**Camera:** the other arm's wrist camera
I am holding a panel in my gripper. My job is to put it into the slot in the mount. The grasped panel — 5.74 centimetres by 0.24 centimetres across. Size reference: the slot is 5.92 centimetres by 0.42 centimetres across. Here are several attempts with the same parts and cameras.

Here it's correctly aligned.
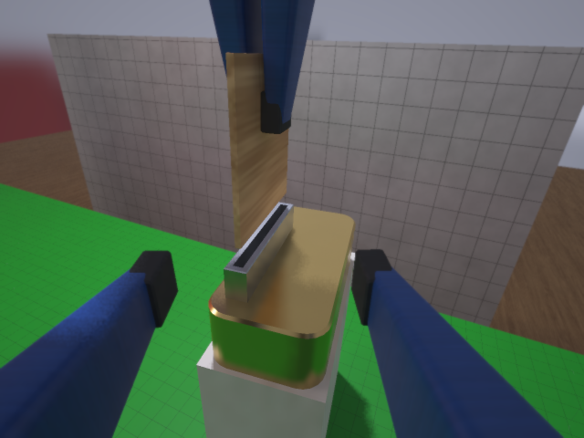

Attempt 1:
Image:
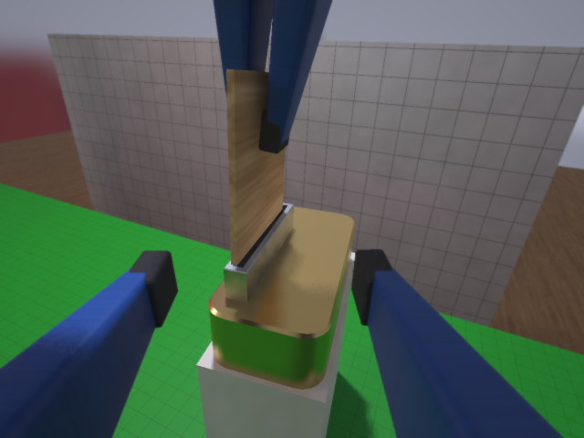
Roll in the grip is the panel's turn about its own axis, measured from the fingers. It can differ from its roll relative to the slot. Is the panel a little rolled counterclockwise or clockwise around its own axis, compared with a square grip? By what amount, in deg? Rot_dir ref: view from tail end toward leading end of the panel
0°

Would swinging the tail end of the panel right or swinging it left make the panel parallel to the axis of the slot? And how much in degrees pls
1° left

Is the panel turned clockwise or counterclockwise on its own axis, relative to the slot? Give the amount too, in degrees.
1° counterclockwise
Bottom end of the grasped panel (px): [261, 232]
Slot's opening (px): [265, 230]
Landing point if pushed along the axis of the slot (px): [261, 235]

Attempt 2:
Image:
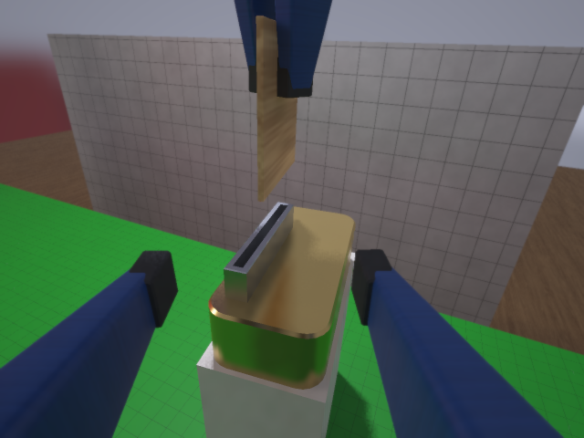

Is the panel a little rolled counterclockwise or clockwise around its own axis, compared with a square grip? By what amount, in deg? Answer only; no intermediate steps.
31° counterclockwise

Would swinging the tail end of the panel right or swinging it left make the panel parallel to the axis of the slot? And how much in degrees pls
0°

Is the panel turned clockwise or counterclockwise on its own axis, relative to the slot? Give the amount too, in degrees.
3° counterclockwise
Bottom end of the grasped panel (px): [279, 178]
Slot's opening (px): [265, 230]
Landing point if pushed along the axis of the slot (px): [278, 212]

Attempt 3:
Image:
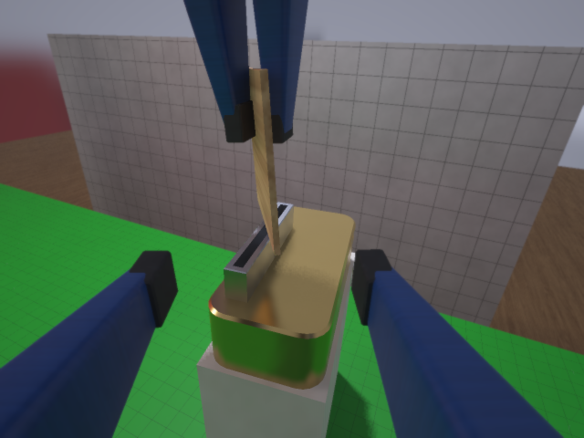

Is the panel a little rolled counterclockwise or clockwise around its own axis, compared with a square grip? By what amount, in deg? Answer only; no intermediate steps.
28° counterclockwise

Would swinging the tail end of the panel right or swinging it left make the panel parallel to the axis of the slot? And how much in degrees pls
5° right

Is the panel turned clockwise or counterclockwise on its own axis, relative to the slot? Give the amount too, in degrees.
28° counterclockwise
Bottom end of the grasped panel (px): [267, 222]
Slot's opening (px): [265, 230]
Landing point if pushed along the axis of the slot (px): [267, 227]

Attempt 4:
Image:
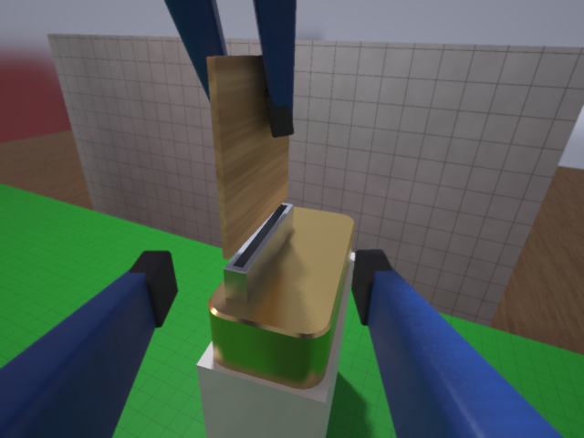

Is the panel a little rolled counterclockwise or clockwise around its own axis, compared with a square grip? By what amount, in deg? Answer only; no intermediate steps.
27° clockwise

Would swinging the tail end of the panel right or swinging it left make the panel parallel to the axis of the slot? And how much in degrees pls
0°

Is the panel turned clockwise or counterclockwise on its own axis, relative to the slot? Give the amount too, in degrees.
4° clockwise
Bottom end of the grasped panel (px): [260, 223]
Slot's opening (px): [265, 230]
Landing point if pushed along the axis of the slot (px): [260, 237]

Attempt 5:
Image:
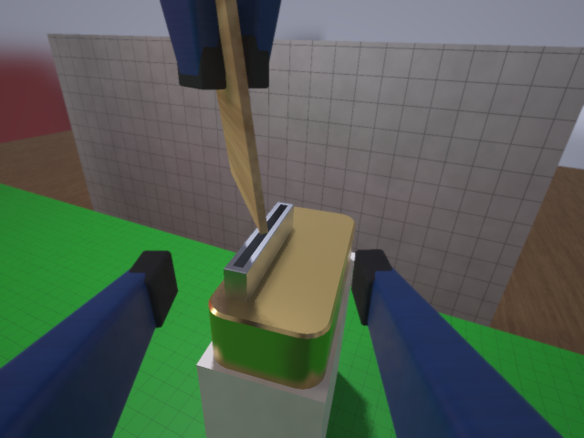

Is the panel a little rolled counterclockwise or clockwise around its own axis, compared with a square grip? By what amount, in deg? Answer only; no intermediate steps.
26° clockwise

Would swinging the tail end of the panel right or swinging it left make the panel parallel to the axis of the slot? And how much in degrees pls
7° right

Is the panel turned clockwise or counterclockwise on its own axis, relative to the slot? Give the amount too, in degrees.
34° counterclockwise
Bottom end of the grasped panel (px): [246, 196]
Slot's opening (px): [265, 230]
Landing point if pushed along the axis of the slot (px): [247, 251]
